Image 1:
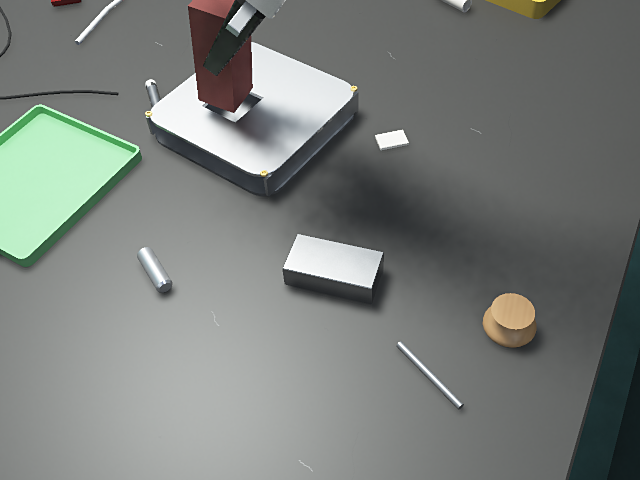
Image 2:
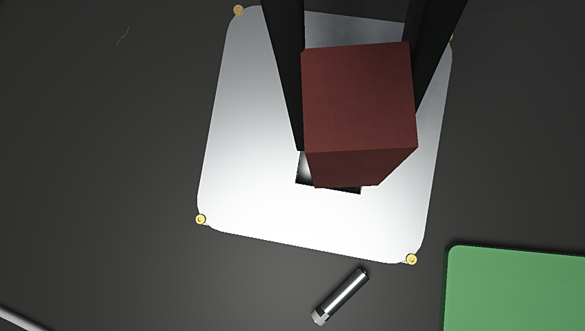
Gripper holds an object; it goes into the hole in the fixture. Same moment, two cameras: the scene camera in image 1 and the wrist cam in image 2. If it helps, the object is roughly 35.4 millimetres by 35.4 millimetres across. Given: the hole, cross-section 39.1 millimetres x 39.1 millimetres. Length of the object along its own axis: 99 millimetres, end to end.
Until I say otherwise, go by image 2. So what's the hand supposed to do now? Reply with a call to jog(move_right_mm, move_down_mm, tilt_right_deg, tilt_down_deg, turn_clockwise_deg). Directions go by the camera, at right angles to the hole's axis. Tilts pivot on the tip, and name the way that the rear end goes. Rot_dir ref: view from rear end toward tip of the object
jog(-6.5, -1.1, -1, 7, 13)
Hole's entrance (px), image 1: (232, 101)
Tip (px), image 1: (225, 94)
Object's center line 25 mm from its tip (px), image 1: (224, 72)
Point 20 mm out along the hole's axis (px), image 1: (229, 84)
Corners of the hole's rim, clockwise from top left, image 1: (202, 105), (230, 82), (263, 97), (235, 121)
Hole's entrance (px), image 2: (332, 156)
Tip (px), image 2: (344, 156)
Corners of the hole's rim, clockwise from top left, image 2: (306, 119), (370, 129), (359, 193), (295, 182)
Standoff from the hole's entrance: 13 mm
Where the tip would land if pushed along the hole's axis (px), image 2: (343, 158)
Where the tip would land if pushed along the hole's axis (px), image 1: (228, 105)
